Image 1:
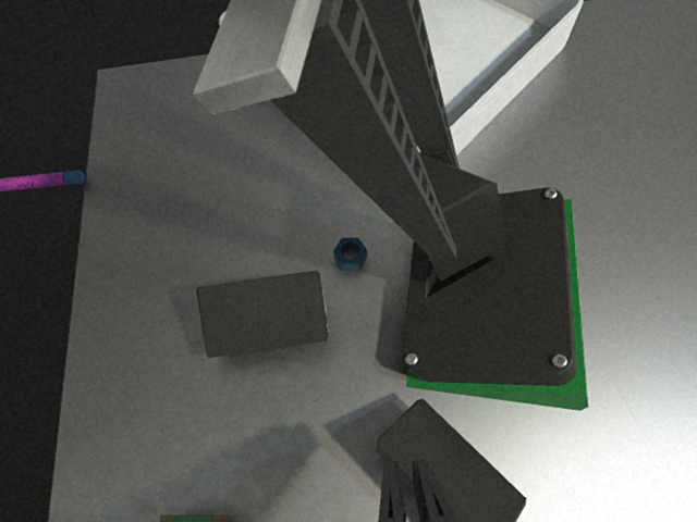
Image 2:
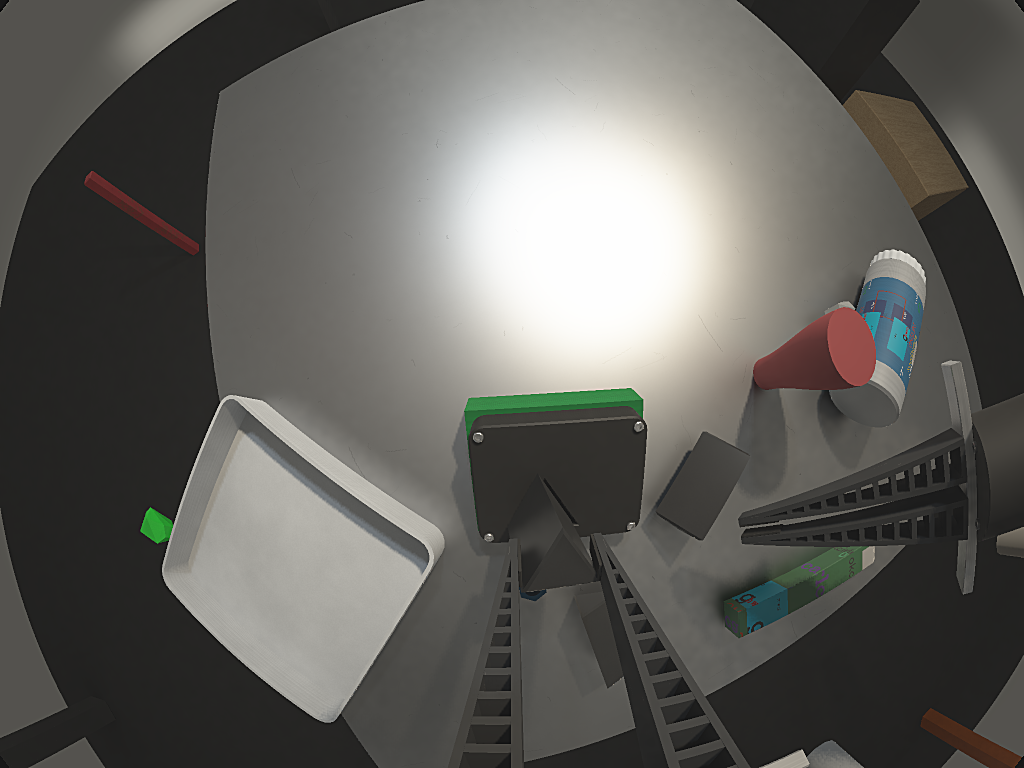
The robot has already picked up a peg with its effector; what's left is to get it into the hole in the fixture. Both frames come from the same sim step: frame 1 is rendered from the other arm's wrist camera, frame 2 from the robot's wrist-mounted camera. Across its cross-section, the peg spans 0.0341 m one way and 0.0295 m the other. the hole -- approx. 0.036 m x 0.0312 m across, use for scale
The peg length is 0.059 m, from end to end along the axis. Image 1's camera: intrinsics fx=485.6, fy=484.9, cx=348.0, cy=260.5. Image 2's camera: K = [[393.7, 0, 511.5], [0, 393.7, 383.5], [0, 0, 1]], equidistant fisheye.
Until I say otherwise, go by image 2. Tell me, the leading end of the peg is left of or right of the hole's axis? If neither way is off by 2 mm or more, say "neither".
left
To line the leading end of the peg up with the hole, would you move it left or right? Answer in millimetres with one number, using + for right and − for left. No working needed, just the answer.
3.4
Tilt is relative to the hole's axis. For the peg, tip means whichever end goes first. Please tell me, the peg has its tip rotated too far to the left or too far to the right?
Too far to the left.
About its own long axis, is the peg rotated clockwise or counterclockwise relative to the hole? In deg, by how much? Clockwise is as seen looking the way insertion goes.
clockwise, 1°
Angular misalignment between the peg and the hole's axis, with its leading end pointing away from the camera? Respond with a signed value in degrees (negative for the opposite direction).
5
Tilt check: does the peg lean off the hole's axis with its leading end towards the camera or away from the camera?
away
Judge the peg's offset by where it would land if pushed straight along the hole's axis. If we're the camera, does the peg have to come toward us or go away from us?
away from us
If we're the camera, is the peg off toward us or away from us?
toward us
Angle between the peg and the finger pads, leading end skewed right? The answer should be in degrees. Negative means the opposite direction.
-6
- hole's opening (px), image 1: (449, 262)
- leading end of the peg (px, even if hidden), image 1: (463, 247)
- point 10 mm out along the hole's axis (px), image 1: (444, 252)
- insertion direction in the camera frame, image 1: [0.42, 0.47, 0.78]
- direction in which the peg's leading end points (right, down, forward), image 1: [0.34, 0.37, 0.86]
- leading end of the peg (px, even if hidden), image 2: (538, 506)
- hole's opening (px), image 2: (545, 512)
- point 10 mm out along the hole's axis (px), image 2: (547, 522)
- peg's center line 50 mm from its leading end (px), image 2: (558, 558)
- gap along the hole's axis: 5.8 mm
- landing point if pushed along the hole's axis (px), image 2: (537, 500)
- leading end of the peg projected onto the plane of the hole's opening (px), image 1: (466, 253)
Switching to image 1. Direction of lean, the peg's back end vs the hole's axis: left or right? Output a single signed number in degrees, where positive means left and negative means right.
-3
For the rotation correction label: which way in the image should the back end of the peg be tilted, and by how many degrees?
Left, 3°
